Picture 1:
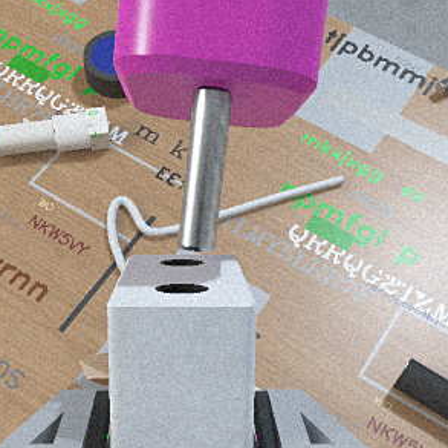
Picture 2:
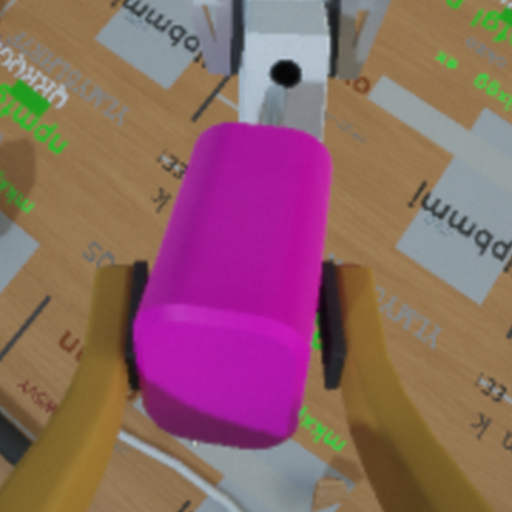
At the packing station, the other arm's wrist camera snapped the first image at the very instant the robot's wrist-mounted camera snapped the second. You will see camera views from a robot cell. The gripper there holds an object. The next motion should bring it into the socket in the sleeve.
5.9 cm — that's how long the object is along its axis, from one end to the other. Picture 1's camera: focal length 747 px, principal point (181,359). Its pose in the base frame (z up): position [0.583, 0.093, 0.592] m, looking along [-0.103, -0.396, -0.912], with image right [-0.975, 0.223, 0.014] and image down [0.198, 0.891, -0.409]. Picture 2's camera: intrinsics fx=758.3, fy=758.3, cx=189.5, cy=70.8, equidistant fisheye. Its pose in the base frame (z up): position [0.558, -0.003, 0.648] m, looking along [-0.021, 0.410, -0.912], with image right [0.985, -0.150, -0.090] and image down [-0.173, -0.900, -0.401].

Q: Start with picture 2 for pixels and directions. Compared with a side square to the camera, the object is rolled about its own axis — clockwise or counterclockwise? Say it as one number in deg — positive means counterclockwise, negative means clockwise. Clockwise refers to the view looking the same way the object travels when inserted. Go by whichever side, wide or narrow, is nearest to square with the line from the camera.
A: 6
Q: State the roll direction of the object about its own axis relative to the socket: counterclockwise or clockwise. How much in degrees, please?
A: 1° clockwise
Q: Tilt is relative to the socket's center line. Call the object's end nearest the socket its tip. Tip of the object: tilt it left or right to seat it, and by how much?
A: Left by 7°
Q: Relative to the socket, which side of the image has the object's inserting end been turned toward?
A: Right
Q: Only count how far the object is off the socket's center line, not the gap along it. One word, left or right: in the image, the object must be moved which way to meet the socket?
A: right
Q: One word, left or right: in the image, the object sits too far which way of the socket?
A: left
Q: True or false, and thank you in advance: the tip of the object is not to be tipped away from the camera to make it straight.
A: False
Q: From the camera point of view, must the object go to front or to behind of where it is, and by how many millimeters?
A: To front, 1.7 mm
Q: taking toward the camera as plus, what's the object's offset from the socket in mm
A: -1.7 mm
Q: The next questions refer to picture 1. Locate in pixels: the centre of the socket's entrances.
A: (181,274)
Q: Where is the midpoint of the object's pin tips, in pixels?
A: (194,250)
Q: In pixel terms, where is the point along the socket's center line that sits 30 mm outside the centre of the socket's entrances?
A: (181,17)
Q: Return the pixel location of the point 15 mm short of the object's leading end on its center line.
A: (208,129)
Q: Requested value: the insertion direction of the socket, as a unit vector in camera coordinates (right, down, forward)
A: [0.00, 0.96, 0.28]
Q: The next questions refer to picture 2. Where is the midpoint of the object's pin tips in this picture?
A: (274,133)
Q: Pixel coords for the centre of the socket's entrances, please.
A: (283,118)
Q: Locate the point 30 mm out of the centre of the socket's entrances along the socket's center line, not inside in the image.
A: (283,210)
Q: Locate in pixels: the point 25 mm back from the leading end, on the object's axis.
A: (255,224)
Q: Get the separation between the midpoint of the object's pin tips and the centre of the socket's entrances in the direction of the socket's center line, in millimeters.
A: 2.8
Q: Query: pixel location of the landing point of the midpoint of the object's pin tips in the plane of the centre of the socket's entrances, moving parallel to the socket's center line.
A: (274,126)
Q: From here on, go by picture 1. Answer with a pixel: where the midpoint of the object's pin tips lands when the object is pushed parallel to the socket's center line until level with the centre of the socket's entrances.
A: (194,272)
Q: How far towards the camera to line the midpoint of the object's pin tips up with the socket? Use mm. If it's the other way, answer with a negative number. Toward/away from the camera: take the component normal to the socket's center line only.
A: 1.8
